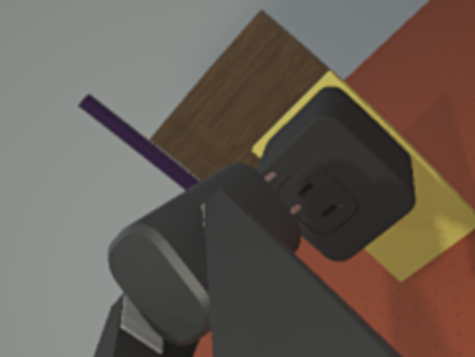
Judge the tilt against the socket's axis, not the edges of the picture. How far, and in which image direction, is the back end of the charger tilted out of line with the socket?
20° to the left

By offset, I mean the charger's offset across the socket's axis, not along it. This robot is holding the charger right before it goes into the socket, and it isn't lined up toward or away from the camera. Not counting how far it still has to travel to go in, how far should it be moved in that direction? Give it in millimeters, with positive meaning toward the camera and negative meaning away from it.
-21.6 mm

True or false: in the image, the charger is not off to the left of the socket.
False

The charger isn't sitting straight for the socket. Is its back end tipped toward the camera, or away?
Toward

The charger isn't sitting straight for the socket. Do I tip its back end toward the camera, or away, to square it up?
Away
